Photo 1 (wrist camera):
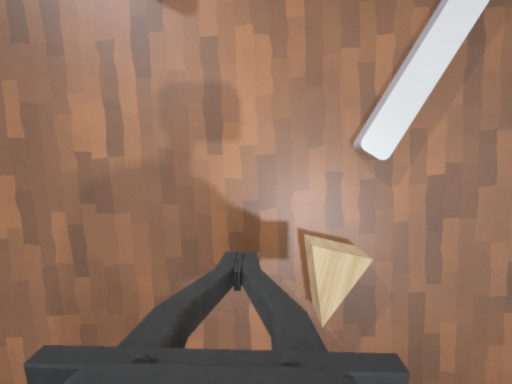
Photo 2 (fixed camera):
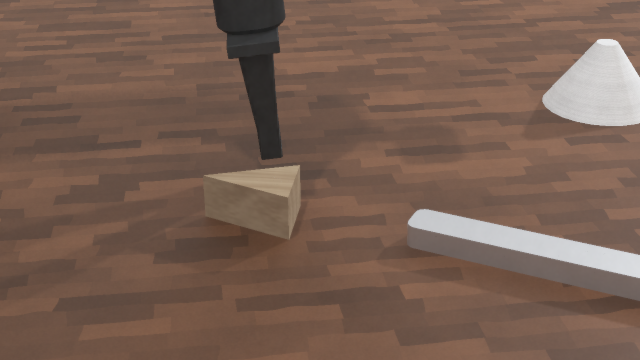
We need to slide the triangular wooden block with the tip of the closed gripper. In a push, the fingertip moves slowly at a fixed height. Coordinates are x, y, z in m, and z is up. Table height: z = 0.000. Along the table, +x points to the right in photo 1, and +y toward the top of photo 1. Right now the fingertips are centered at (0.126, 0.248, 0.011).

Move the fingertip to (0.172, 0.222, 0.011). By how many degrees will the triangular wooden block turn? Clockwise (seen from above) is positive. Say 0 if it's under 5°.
-33
